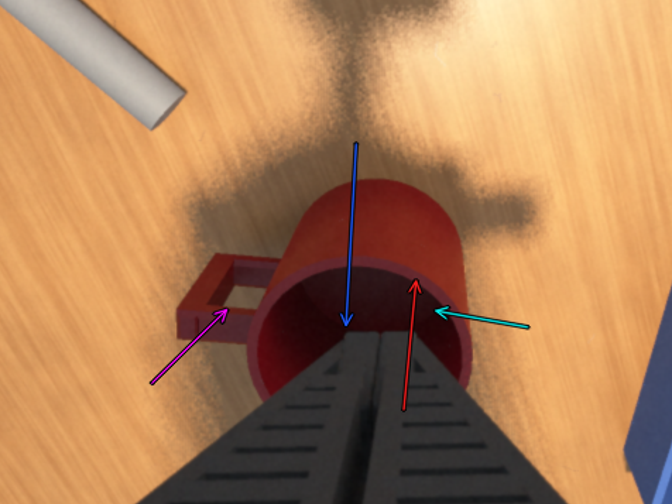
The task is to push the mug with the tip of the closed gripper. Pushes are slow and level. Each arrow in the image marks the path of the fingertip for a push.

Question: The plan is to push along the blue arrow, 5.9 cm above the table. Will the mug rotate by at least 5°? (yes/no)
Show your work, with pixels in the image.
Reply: The push goes from [356, 143] to [346, 325].
In the image, it goes mostly down.
The center of mass is at [355, 295]. Projected to the push's height, it's at [350, 322].
The push's line passes through the center of mass.
Pushing down, through the center of mass, slides it with almost no turn.
Answer: no
